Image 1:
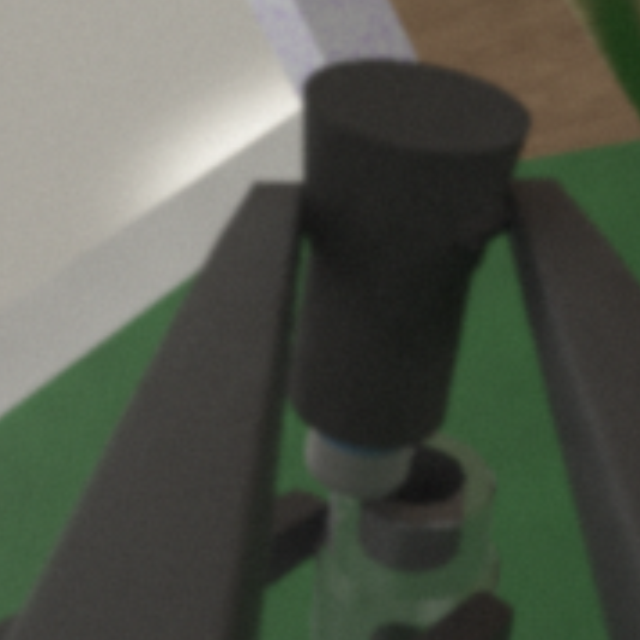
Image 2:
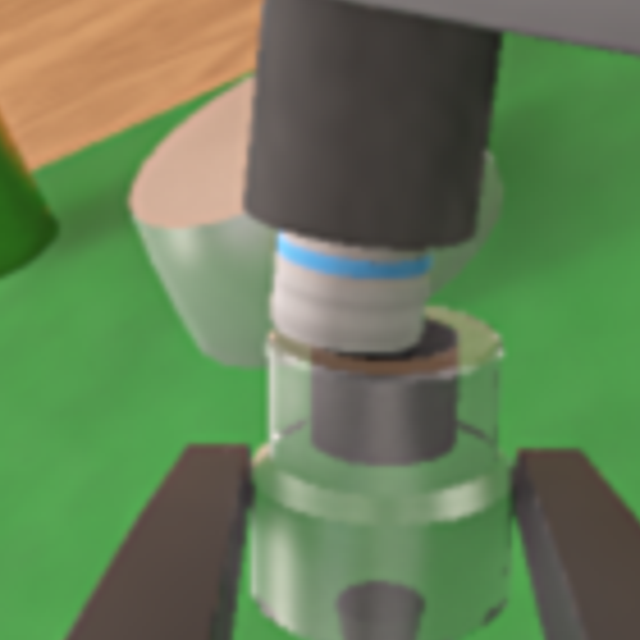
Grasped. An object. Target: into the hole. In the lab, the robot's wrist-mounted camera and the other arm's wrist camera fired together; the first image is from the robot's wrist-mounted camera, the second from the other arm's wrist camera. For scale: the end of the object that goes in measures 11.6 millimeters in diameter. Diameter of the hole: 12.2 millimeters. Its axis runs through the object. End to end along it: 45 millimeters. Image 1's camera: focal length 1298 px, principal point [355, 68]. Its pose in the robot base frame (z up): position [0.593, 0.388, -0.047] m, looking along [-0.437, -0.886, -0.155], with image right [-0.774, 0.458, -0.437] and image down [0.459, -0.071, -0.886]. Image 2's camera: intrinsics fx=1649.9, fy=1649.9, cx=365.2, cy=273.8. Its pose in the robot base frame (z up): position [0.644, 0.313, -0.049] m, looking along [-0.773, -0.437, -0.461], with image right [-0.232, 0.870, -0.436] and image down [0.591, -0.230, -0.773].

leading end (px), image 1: [355, 465]
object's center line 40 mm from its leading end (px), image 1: [410, 142]
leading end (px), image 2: [345, 328]
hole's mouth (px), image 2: [385, 335]
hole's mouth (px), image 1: [414, 473]
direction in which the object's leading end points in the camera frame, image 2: [-0.12, 0.95, 0.28]
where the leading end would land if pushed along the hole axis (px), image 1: [354, 488]
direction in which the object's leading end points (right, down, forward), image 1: [-0.14, 0.93, 0.35]
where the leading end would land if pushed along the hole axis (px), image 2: [345, 364]
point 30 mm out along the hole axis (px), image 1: [433, 235]
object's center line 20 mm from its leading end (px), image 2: [376, 70]
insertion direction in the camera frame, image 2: [-0.01, 0.96, 0.29]
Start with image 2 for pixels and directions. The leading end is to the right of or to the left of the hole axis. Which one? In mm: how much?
left, 3 mm
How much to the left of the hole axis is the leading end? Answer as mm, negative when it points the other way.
3
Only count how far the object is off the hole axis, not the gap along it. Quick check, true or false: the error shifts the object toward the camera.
True
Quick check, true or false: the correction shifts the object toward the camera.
False
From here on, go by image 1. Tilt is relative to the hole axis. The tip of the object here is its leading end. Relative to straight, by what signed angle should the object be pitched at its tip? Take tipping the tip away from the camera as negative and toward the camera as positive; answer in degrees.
+3°
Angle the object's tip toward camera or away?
toward
